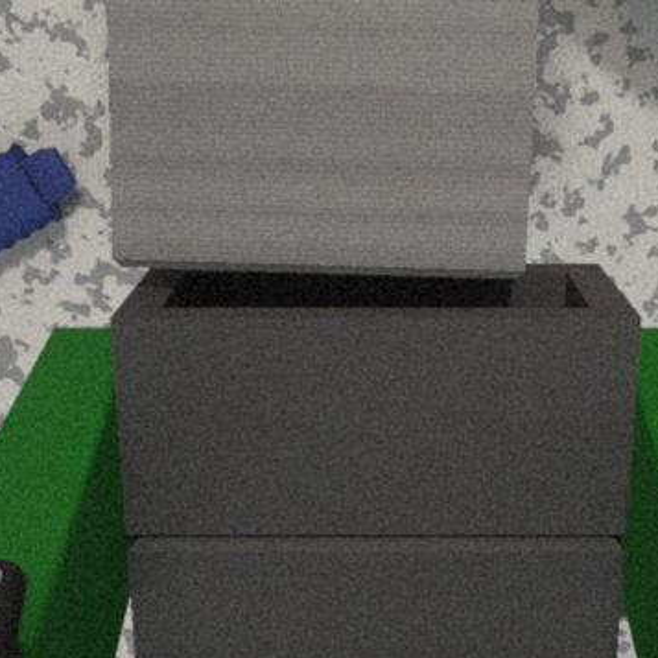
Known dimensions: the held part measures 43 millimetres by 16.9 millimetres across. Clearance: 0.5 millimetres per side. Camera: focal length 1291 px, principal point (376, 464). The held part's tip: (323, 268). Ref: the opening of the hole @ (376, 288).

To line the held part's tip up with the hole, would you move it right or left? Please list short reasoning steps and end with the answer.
Tip at (323, 268), hole at (376, 288)
Gap along the axis ≈ 1.6 mm
Pushed straight in, it lands at (324, 282)
Its miss has a component of 51.8 px left
Scale that way ≈ 9.12 px/mm
Offset = 51.8 / 9.12 = 5.7 mm
=> right
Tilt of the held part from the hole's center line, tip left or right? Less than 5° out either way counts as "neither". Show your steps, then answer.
Tip at (323, 268)
20 mm back along its center line: (327, 79)
If it were straight, that would be at (321, 79)
The difference has a component of 5.5 px right
At about 9.44 px/mm, that's 5.5 / 9.44 = 0.6 mm
Its tail end leans asin(0.6 / 20) = 2° that way, so its tip points left
=> neither
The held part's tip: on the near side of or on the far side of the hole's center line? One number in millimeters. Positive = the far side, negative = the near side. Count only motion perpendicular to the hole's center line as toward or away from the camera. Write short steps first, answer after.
Tip at (323, 268), hole at (376, 288)
Gap along the axis ≈ 1.6 mm
Pushed straight in, it lands at (324, 282)
Its miss has a component of 6.2 px to the far side
Scale that way ≈ 1.99 px/mm
Offset = 6.2 / 1.99 = 3.1 mm
=> 3.1
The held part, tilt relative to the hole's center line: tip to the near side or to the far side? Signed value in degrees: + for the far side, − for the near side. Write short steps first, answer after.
If it were straight, the held part would be seen about 78° from end-on
It's seen about 86° from end-on
Its tail end leans 86 - 78 = 8° to the far side, so its tip points to the near side
=> -8
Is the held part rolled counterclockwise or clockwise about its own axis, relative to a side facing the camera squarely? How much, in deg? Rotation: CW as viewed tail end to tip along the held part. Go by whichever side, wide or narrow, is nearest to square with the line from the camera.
clockwise, 5°
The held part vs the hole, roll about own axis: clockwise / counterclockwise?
clockwise
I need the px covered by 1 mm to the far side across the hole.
2.0
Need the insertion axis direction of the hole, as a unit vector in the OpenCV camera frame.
[0.00, 0.94, 0.35]
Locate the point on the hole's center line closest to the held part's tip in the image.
(376, 273)
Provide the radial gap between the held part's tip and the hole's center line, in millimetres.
6.5 mm
